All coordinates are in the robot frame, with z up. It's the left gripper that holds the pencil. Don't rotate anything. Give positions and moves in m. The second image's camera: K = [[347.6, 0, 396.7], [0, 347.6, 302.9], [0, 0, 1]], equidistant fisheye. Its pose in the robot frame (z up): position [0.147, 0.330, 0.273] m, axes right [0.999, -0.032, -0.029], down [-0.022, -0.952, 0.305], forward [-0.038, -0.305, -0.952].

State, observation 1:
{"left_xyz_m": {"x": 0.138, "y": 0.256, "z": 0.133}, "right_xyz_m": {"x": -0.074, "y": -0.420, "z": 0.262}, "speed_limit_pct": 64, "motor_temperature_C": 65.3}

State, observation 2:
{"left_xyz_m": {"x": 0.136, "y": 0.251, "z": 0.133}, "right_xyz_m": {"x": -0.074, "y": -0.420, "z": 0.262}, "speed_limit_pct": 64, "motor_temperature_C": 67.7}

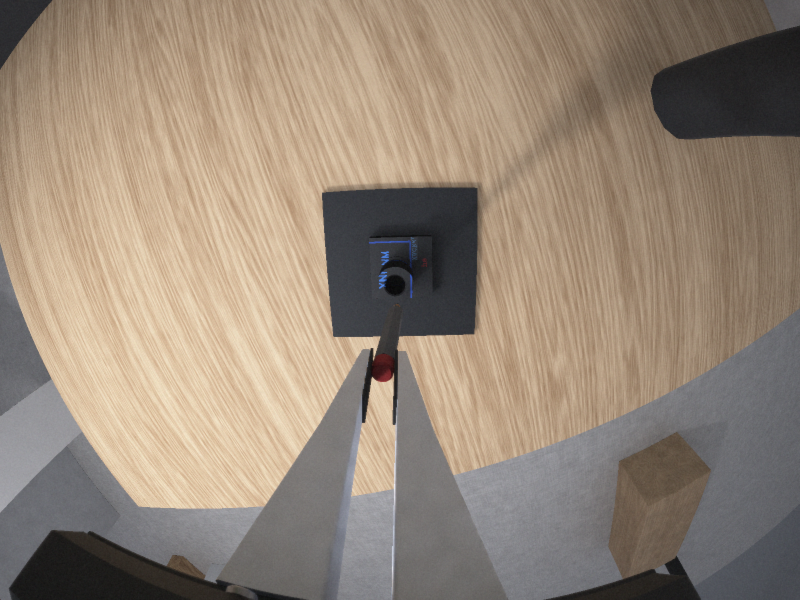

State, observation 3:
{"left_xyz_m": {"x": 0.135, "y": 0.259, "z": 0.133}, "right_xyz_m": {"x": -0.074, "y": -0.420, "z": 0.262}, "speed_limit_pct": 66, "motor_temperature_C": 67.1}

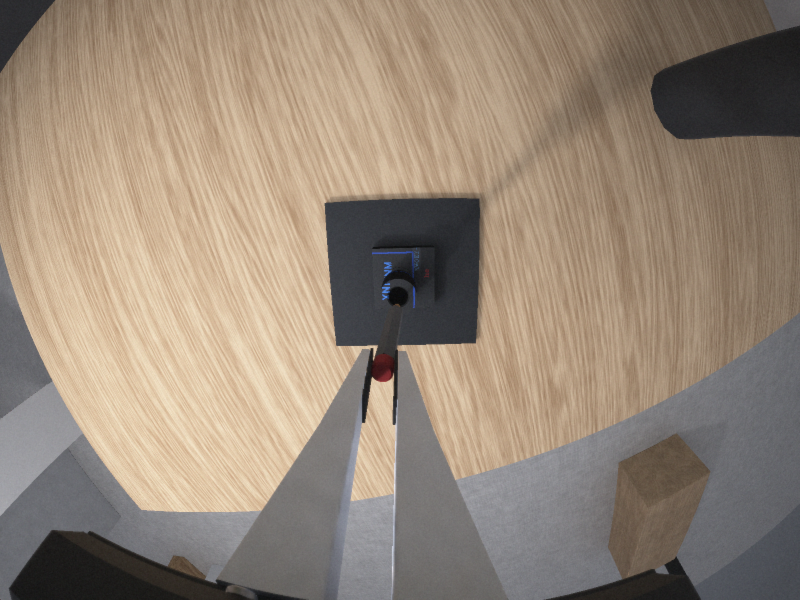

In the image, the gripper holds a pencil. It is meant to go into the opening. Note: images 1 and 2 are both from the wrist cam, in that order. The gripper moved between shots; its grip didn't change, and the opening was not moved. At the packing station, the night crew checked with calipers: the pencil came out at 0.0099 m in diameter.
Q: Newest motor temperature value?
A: 67.1 C
